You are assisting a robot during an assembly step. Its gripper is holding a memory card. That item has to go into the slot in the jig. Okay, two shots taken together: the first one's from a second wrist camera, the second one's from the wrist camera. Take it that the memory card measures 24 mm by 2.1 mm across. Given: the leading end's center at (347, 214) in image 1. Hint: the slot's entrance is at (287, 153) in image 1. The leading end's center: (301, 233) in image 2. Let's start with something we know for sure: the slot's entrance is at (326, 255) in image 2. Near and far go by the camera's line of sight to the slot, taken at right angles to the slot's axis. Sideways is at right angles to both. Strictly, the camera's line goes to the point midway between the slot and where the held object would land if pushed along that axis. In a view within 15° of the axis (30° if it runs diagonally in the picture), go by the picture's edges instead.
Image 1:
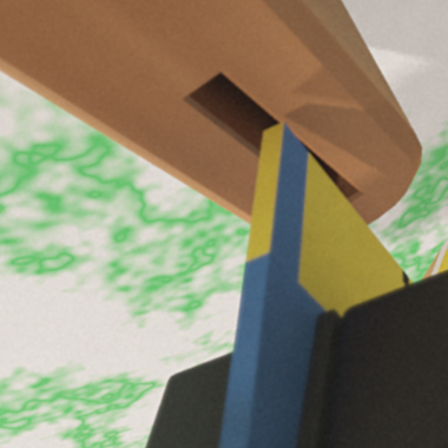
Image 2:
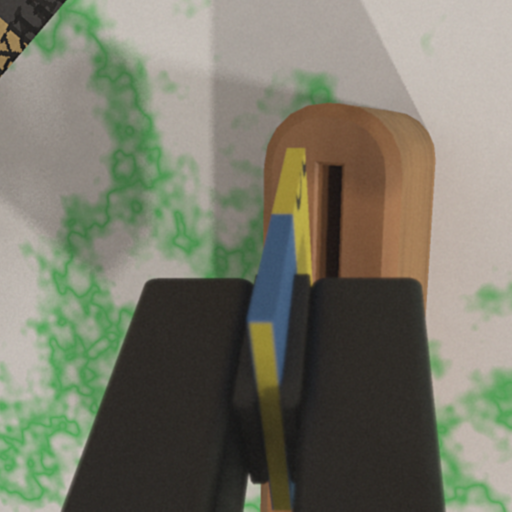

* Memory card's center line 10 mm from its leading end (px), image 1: (345, 293)
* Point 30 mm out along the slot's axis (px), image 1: (416, 432)
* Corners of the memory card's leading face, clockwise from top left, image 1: (263, 129), (284, 120), (415, 284), (397, 290)
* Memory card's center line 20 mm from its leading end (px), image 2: (286, 336)
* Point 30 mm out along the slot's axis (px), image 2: (239, 317)
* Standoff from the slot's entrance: 6.7 mm
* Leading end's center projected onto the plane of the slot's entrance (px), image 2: (316, 225)
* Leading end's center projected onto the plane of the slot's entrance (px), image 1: (321, 162)
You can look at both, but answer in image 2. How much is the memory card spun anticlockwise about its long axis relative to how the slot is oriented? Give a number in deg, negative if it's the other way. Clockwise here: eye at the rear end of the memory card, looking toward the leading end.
0
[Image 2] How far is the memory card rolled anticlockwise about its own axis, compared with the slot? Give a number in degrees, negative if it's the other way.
0
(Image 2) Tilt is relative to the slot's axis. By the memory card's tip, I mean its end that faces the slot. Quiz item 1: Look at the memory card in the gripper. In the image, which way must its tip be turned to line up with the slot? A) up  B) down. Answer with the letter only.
B
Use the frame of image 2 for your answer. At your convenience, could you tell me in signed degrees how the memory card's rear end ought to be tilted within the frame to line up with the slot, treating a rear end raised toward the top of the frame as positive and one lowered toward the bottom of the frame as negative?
+26°
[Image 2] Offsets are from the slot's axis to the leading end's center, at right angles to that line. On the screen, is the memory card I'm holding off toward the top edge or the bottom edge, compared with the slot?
top
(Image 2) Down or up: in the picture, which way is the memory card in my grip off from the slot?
up
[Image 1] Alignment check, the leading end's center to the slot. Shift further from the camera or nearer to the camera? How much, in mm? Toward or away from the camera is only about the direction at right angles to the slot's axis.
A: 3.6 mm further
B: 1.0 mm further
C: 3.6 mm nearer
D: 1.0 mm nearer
C
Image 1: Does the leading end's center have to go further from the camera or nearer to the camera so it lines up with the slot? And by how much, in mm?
3.6 mm nearer
